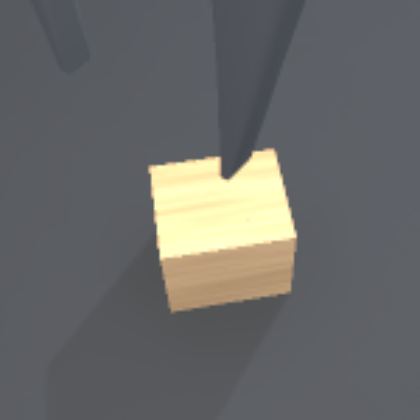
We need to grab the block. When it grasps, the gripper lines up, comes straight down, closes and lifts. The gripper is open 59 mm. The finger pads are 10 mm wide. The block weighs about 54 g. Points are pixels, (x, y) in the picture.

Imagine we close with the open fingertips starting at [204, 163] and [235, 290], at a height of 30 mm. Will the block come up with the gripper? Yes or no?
Yes
